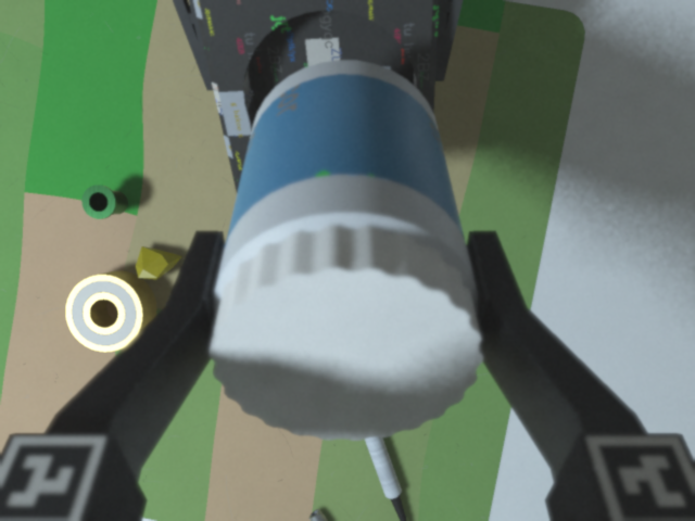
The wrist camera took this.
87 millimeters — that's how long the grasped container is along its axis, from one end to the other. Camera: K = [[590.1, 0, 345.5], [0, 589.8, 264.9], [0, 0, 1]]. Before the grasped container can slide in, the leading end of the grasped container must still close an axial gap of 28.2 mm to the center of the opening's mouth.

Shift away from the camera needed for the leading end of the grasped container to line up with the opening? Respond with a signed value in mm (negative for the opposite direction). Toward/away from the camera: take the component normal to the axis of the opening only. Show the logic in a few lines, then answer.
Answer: Leading end at [345, 147], opening at [330, 99]
Gap along the axis ≈ 28.2 mm
Pushed straight in, it lands at [345, 105]
Its miss has a component of 5.8 px farther from the camera
Scale that way ≈ 2.66 px/mm
Offset = 5.8 / 2.66 = 2.2 mm
Answer: -2.2
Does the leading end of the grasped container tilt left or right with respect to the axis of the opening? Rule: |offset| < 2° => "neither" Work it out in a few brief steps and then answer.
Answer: Leading end at [345, 147]
50 mm back along its center line: [345, 251]
If it were straight, that would be at [345, 251]
The difference has a component of 0.6 px right
At about 3.98 px/mm, that's 0.6 / 3.98 = 0.2 mm
Its rear end leans asin(0.2 / 50) = 0° that way
Answer: neither
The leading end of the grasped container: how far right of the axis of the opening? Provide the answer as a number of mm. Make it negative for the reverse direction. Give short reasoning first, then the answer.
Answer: Leading end at [345, 147], opening at [330, 99]
Gap along the axis ≈ 28.2 mm
Pushed straight in, it lands at [345, 105]
Its miss has a component of 15.1 px right
Scale that way ≈ 2.87 px/mm
Offset = 15.1 / 2.87 = 5.3 mm
Answer: 5.3
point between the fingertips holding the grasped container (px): [346, 256]
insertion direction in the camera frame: [0.00, -0.67, 0.74]
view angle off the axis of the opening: 26°
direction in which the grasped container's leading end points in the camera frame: [0.00, -0.67, 0.74]
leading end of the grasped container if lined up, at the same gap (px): [328, 141]
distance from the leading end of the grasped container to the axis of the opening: 5.7 mm
